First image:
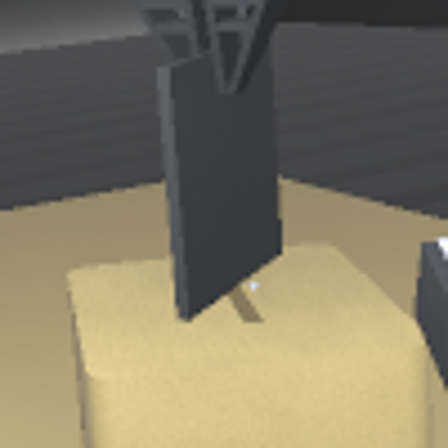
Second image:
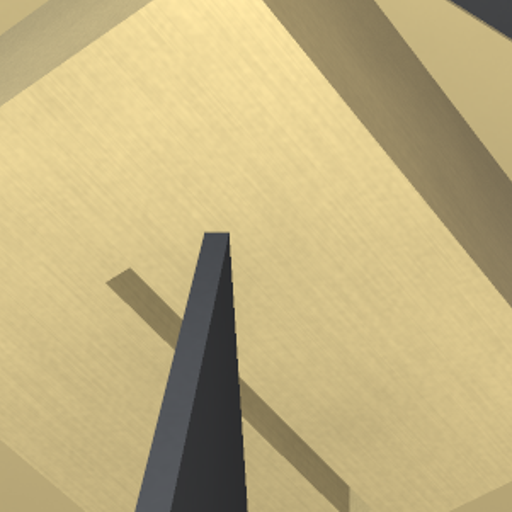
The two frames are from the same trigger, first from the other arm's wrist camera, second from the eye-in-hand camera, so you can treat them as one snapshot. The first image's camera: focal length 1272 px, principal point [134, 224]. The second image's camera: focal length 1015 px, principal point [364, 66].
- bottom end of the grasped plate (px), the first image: [233, 284]
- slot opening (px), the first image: [232, 288]
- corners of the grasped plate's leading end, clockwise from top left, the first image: [177, 320], [272, 252], [283, 253], [189, 322]
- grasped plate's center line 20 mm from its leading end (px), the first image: [227, 190]
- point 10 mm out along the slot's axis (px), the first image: [229, 242]
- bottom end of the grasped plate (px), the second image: [229, 396]
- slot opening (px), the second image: [248, 403]
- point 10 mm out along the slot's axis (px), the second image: [238, 471]
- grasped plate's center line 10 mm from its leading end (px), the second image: [217, 463]
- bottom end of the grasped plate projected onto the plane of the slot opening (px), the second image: [231, 384]
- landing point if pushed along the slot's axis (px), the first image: [234, 293]
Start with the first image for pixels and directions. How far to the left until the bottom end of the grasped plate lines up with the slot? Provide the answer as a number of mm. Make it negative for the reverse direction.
0.3
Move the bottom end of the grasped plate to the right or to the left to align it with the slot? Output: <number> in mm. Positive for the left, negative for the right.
0.3
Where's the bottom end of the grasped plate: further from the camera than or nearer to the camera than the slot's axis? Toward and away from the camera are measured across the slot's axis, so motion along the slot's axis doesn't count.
nearer
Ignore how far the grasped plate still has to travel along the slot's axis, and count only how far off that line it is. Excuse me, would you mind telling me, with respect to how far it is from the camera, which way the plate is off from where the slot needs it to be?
Too near the camera
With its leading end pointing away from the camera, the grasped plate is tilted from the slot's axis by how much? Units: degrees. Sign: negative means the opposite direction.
1
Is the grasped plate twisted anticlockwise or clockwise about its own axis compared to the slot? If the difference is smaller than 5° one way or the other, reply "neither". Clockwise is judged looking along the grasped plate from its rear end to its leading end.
clockwise
